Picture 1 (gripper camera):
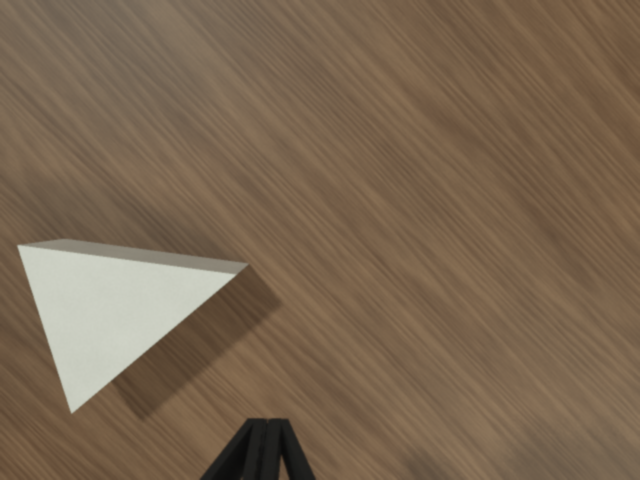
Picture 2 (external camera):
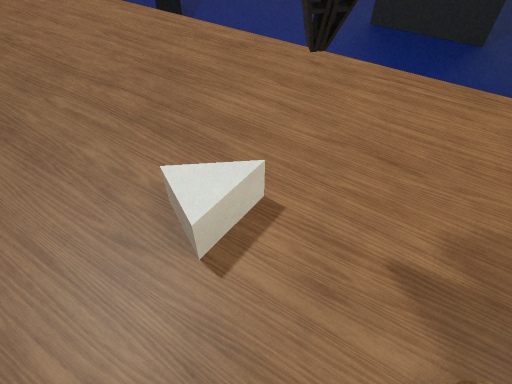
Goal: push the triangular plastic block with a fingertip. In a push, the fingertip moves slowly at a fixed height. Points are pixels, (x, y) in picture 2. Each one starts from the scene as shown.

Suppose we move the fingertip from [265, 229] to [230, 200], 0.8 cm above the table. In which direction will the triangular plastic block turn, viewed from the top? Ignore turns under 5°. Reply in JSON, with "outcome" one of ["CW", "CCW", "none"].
{"outcome": "CCW"}

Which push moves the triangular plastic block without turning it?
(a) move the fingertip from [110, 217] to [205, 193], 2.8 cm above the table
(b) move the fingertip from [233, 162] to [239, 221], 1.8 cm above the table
(a)

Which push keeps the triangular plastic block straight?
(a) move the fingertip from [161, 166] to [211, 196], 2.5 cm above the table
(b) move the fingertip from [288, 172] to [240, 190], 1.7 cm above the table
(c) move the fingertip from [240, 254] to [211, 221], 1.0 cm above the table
(b)

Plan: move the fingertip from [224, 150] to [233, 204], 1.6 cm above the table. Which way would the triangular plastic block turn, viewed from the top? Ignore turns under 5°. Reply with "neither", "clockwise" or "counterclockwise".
clockwise

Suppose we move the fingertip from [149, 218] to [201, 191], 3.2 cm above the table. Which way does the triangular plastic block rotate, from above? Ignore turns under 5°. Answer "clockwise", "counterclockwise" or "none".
none

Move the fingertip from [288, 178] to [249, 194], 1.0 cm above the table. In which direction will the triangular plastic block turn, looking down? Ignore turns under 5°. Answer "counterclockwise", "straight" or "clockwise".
straight
